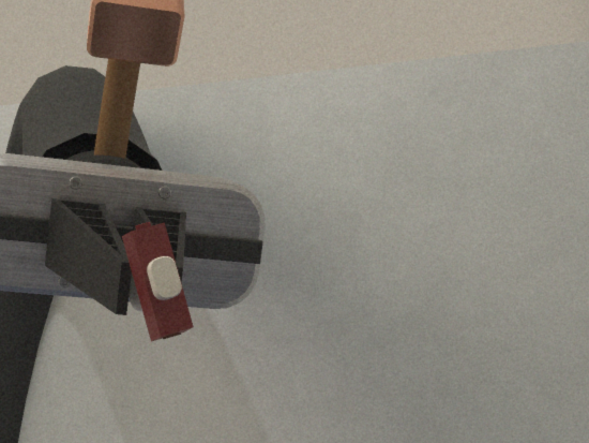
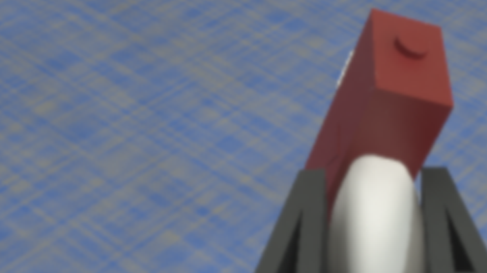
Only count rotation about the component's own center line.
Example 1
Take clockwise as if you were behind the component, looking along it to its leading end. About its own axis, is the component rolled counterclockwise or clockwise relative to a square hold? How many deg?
clockwise, 20 degrees

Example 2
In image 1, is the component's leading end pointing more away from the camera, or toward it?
toward

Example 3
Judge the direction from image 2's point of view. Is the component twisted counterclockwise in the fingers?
no
